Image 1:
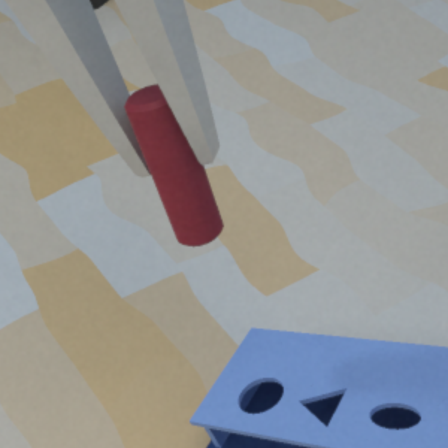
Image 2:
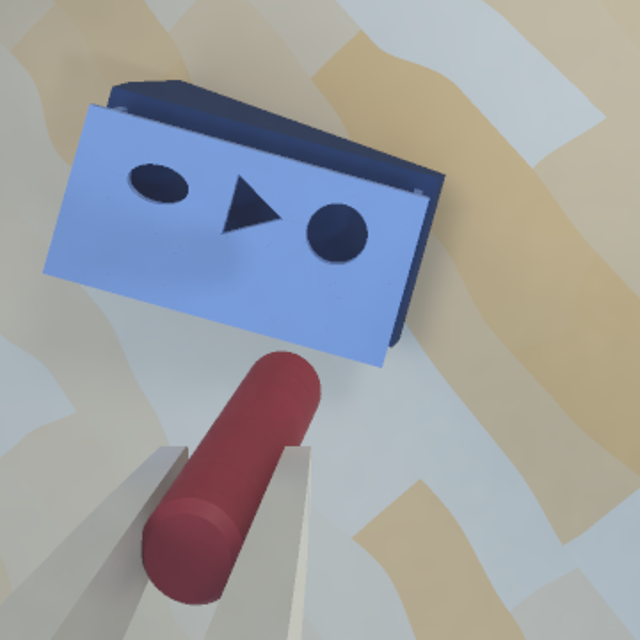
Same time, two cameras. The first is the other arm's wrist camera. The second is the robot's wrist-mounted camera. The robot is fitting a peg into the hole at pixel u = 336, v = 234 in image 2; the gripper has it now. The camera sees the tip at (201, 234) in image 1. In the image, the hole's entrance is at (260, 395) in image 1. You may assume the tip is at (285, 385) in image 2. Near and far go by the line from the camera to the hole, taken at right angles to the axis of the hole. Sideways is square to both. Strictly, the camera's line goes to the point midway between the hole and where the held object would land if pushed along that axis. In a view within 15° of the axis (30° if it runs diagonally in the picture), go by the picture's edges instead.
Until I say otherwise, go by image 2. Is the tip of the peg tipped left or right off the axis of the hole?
Right

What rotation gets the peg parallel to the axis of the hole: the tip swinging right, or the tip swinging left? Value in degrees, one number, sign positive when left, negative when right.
5

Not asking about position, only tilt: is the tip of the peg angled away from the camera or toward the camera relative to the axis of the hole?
Toward

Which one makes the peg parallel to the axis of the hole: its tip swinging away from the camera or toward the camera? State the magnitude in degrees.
Away, 3 degrees
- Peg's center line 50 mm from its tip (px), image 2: (200, 536)
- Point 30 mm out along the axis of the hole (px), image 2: (323, 265)
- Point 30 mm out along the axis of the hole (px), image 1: (236, 347)
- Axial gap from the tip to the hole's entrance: 78.7 mm

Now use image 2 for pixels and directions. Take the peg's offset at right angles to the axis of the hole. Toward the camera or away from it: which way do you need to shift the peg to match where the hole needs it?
Toward
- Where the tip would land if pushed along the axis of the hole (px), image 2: (331, 268)
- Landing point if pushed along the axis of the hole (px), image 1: (269, 375)
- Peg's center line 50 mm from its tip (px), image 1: (155, 109)
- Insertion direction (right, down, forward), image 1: [0.29, 0.69, 0.66]
